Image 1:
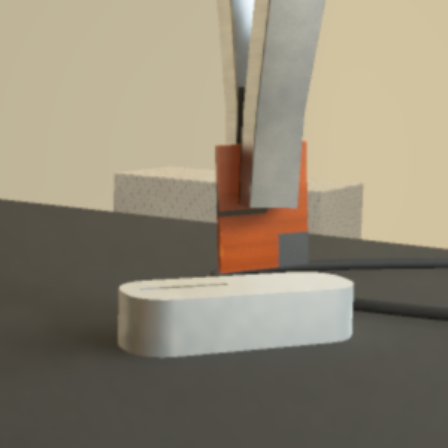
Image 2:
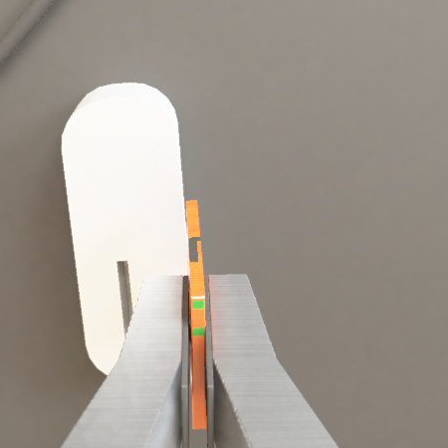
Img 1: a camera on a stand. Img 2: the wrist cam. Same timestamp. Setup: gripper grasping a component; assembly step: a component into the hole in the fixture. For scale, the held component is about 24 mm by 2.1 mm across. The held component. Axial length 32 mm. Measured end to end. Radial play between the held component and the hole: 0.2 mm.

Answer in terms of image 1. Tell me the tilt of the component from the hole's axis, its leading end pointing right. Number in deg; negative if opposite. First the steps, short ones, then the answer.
Leading end at [264, 268]
10 mm back along its center line: [263, 229]
If it were straight, that would be at [265, 229]
The difference has a component of 2.3 px left
At about 3.93 px/mm, that's 2.3 / 3.93 = 0.6 mm
Its rear end leans asin(0.6 / 10) = 3° that way, so its leading end points right
So: 3

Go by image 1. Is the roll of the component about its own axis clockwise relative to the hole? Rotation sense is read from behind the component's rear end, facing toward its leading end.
yes

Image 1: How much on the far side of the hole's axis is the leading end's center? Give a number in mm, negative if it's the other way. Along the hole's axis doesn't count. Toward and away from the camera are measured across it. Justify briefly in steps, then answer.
Image 1: leading end at [264, 268], hole at [184, 286]
Image 2: leading end at [192, 254], hole at [127, 311]
Let g be the gap along the axis, d the offset away from image 1's camera, and s the offset to the right in image 1
s ≈ 20.4 mm
In image 1 it looks 5.1 mm out along the axis: 0.98 g + 0.21 d - 0.01 s = 5.1
In image 2 it looks 11.4 mm across the axis (right is positive): -0.98 d + 0.2 s = 11.4
Solving: g = 7.0 mm, d = -7.5 mm
So: -7.5

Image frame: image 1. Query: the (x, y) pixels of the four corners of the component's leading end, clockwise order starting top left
[218, 272], [305, 262], [308, 264], [221, 273]

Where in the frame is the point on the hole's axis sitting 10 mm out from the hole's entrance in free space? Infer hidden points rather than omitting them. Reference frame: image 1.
[185, 248]

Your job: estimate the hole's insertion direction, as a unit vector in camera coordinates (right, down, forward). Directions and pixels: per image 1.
[-0.04, 1.00, 0.08]

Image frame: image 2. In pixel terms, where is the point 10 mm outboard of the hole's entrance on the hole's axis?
[123, 339]

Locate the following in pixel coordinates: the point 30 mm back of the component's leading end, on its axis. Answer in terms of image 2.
[198, 357]

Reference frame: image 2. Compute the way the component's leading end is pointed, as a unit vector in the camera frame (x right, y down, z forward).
[-0.03, -0.29, 0.96]

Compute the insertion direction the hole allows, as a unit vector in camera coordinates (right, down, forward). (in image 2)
[-0.02, -0.23, 0.97]

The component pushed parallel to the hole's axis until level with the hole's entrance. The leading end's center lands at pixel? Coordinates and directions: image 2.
[191, 239]

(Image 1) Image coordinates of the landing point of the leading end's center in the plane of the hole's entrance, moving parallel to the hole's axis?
[263, 294]
